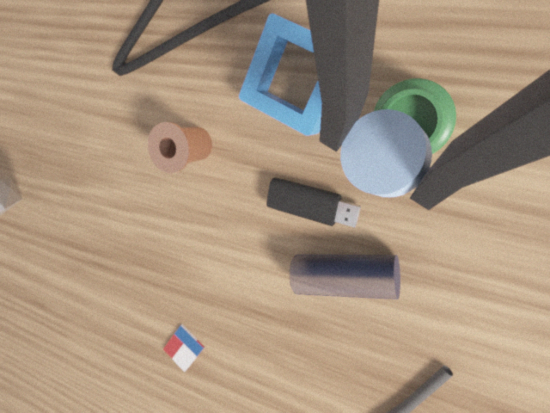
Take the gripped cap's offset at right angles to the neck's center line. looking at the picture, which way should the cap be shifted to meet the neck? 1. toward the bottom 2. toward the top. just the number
2
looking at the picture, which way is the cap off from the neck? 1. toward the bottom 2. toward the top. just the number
1
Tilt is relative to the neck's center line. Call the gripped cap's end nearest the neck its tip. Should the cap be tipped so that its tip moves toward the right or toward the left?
Its tip should move toward the left.
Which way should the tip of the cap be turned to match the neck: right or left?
Left
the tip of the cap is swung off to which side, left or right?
right
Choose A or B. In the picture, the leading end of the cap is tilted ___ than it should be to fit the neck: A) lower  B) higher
A
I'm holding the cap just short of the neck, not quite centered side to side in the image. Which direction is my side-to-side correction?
Rightward.
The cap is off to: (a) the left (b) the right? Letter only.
a
